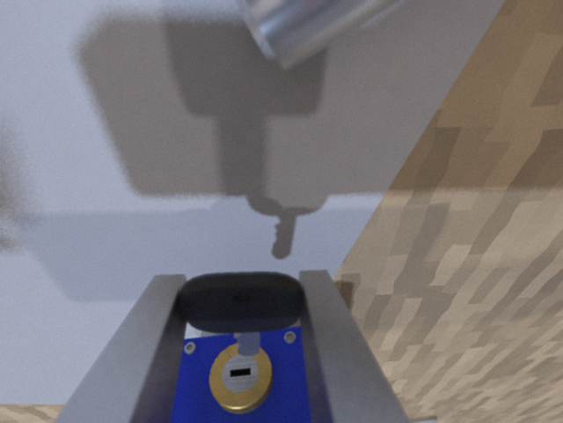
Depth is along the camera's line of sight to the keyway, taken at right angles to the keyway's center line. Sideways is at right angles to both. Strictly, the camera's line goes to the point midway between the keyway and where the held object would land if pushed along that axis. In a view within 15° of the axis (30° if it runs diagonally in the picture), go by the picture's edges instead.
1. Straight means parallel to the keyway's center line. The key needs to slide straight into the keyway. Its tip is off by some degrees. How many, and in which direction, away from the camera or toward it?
11 degrees, away from the camera.
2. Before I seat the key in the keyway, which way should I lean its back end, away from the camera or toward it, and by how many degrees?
Away from the camera, by 11 degrees.
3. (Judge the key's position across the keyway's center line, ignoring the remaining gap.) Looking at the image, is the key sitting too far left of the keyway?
No
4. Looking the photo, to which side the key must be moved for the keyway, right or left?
Left
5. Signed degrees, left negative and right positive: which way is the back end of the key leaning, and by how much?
+3°
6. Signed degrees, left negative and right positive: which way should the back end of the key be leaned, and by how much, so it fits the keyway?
-3°
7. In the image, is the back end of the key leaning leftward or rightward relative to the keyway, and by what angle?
Rightward, 3°
